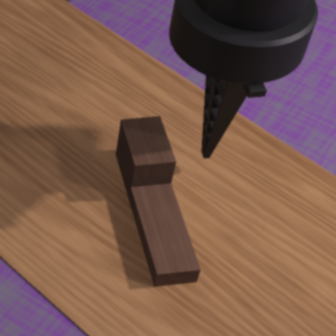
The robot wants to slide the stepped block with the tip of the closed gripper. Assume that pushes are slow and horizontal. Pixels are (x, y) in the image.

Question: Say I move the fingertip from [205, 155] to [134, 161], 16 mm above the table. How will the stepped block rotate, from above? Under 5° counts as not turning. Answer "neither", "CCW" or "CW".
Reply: CCW
